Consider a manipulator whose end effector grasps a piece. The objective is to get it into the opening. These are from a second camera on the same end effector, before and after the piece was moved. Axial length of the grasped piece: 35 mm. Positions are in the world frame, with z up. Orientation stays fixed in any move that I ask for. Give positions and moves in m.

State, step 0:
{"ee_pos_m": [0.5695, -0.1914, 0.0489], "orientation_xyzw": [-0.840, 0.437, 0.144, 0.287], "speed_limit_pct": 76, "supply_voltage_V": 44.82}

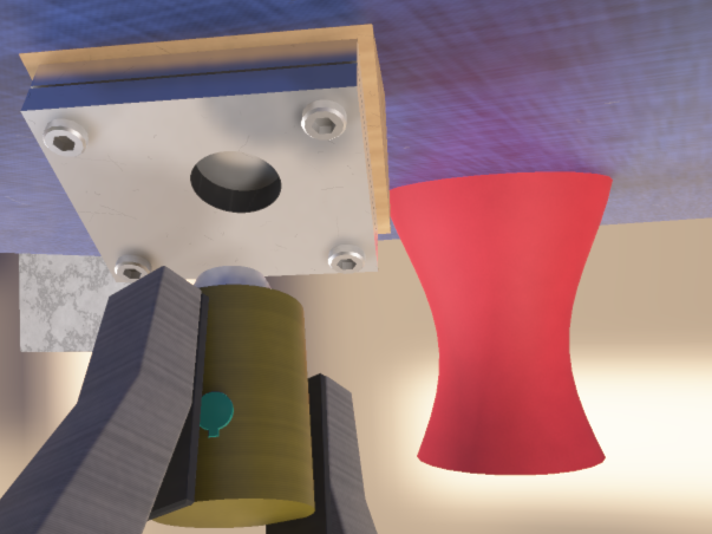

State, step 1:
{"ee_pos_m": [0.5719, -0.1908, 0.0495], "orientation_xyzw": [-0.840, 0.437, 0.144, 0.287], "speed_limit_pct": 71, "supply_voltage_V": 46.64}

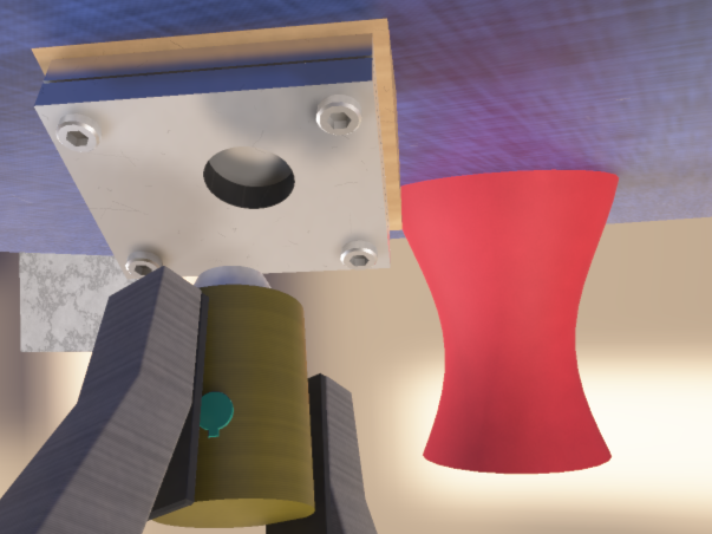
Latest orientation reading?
[-0.840, 0.437, 0.144, 0.287]
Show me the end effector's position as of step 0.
[0.5695, -0.1914, 0.0489]
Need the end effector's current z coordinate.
0.0495 m
